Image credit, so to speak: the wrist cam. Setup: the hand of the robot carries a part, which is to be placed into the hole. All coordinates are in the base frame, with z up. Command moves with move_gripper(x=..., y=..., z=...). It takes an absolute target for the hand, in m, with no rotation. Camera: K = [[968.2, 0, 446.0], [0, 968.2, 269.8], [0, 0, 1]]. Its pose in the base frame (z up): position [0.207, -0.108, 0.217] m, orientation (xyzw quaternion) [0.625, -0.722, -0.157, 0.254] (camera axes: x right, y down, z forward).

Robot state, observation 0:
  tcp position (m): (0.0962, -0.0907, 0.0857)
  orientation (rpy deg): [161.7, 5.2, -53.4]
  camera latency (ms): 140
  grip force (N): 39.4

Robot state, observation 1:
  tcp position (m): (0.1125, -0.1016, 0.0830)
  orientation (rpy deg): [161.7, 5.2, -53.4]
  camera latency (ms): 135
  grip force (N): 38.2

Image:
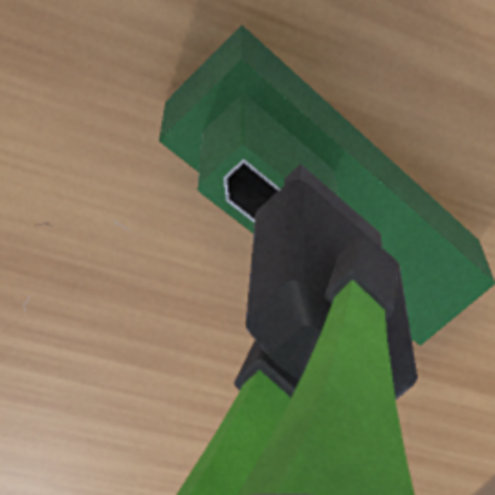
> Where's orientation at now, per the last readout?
[161.7, 5.2, -53.4]
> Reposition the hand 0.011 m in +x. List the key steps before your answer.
Now at (0.1125, -0.1016, 0.0830)
Move by (0.0110, 0.0000, 0.0000)
x: 0.1125 + 0.0110 = 0.1235
y: -0.1016 + 0.0000 = -0.1016
z: 0.0830 + 0.0000 = 0.0830
Answer: move_gripper(x=0.1235, y=-0.1016, z=0.0830)
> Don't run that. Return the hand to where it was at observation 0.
move_gripper(x=0.0962, y=-0.0907, z=0.0857)
